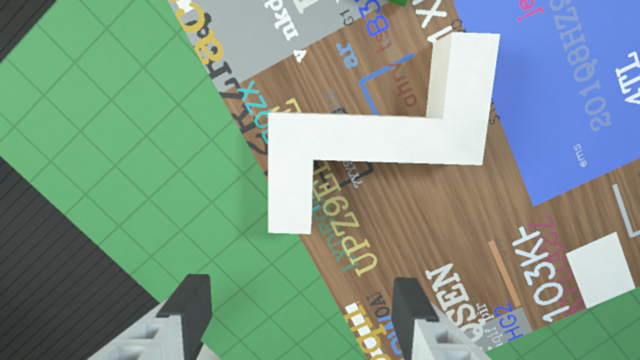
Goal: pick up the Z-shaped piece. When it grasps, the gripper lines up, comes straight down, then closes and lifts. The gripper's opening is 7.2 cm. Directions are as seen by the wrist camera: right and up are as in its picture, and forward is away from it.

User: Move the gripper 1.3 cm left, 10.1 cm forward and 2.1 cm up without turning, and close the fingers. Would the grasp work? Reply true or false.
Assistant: true

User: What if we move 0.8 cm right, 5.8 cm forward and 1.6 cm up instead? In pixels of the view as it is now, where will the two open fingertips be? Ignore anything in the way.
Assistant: [257, 233] and [384, 235]

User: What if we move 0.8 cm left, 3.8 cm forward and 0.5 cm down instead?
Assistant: [219, 280] and [361, 283]

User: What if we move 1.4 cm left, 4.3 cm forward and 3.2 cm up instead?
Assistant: [211, 207] and [348, 210]

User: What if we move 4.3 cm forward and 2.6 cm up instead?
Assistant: [237, 219] and [374, 221]

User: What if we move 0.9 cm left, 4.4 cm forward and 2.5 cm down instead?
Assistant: [220, 315] and [356, 318]

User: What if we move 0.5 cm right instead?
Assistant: [225, 296] and [405, 299]

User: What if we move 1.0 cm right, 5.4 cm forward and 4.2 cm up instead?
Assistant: [259, 187] and [389, 189]

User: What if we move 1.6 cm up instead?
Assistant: [211, 257] and [392, 260]
